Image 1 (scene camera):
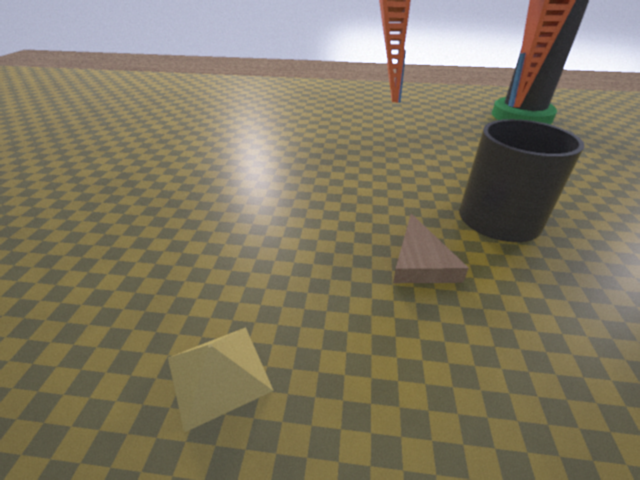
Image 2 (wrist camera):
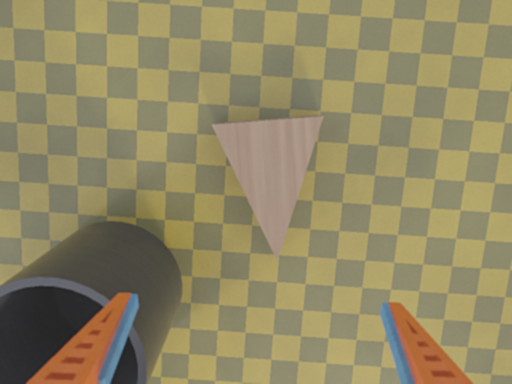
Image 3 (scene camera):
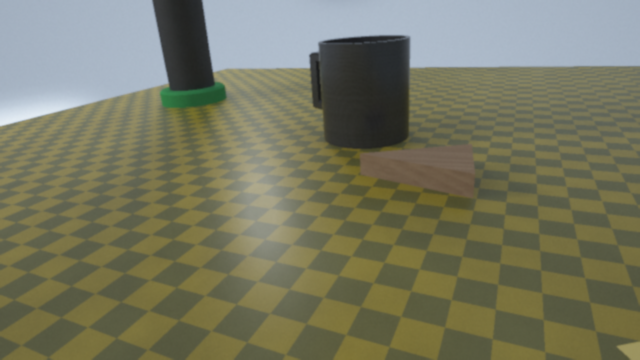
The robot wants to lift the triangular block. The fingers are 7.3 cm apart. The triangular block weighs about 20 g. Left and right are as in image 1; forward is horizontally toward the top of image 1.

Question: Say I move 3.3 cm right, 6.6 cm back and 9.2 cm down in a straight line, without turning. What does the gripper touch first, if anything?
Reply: Nothing
